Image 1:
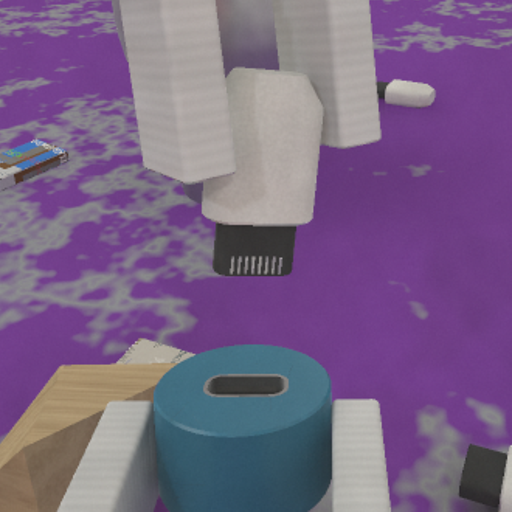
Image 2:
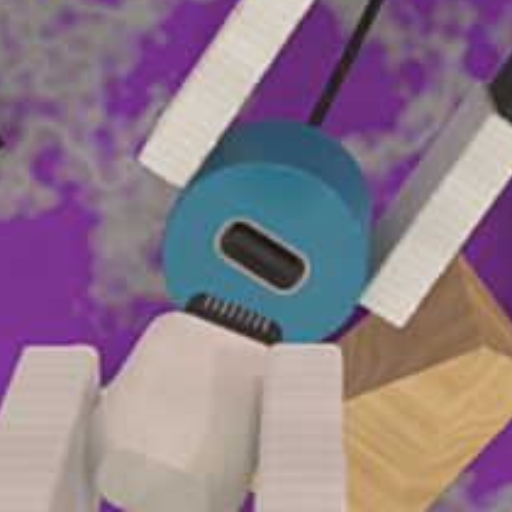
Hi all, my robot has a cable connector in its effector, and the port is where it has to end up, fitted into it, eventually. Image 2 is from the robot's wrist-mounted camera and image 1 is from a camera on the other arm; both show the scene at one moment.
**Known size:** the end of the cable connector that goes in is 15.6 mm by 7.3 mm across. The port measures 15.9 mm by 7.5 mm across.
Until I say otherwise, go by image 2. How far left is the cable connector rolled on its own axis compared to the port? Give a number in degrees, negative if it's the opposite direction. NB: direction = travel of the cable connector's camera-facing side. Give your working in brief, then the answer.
Across its leading end, its midline runs from (186, 307) to (281, 345)
Matched to the port, that would run from (191, 296) to (275, 356)
So it's rolled about 15° left
Answer: 15
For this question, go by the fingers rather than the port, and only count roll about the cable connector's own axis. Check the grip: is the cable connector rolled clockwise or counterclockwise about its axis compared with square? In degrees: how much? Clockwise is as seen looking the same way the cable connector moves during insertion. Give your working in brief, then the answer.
Across its leading end, its midline runs from (186, 307) to (281, 345)
Square in the fingers, that would run from (184, 322) to (283, 330)
So it's rolled about 19° clockwise
Answer: 19 degrees clockwise
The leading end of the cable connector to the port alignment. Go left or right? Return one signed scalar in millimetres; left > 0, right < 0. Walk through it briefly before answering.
Leading end at (233, 326), port at (262, 255)
Gap along the axis ≈ 25.6 mm
Pushed straight in, it lands at (255, 245)
Its miss has a component of 9.0 px left
Scale that way ≈ 5.72 px/mm
Offset = 9.0 / 5.72 = 1.6 mm
Answer: -1.6
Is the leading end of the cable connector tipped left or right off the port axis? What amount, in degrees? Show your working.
Leading end at (233, 326)
30 mm back along its center line: (175, 442)
If it were straight, that would be at (197, 456)
The difference has a component of 25.5 px left
At about 7.85 px/mm, that's 25.5 / 7.85 = 3.2 mm
Its rear end leans asin(3.2 / 30) = 6° that way, so its leading end points right
Answer: 6 degrees right
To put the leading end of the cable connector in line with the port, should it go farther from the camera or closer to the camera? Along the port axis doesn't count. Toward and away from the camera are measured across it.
farther
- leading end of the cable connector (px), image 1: (252, 269)
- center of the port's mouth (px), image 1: (246, 385)
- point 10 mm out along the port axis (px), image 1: (245, 340)
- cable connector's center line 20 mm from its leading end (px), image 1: (261, 172)
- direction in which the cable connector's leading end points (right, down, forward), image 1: [-0.10, 0.98, 0.18]
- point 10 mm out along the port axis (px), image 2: (254, 285)
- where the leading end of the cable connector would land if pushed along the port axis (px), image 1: (255, 387)
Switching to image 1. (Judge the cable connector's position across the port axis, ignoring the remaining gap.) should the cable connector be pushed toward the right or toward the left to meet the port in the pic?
toward the left
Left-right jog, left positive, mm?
1.9 mm
